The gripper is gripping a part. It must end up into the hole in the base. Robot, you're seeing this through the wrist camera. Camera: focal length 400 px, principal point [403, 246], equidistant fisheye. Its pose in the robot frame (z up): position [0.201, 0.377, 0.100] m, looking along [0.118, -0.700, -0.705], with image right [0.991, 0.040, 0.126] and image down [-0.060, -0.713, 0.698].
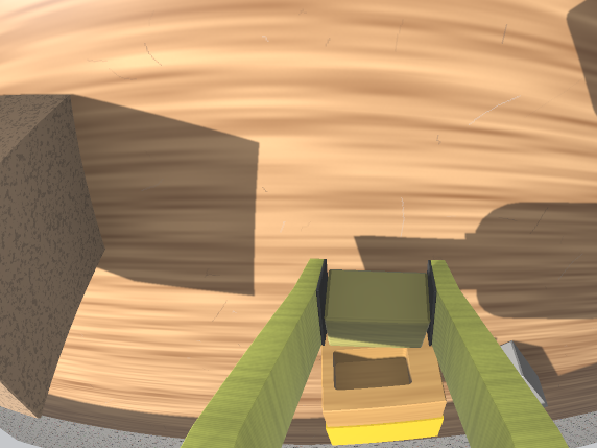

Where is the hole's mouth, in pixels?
[371, 367]
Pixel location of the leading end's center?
[375, 324]
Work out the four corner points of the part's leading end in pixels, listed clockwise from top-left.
[334, 302], [416, 305], [418, 346], [331, 344]
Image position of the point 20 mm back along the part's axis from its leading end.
[377, 294]
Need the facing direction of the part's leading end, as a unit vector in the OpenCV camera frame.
[-0.09, 0.59, 0.80]
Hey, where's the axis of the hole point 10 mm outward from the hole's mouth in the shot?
[370, 355]
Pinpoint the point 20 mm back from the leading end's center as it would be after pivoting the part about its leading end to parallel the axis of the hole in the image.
[374, 285]
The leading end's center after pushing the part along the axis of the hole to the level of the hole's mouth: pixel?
[377, 376]
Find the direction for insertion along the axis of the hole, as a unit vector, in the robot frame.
[0.00, -1.00, 0.00]
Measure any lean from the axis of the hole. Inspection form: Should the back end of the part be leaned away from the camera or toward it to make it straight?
The back end should be leaned 9° away from the camera.
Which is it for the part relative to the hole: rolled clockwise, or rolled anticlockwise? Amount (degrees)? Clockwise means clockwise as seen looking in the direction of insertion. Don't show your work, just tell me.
clockwise, 5 degrees
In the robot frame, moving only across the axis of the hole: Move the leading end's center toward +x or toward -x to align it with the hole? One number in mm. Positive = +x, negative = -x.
-1.9
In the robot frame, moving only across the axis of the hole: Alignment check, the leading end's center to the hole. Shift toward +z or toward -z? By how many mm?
-z, 4.7 mm
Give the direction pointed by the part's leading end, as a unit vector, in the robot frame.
[-0.03, -0.99, -0.16]
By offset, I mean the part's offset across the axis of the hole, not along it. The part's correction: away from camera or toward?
Away from the camera.
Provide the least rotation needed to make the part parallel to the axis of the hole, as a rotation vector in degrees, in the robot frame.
[-9, 0, 2]
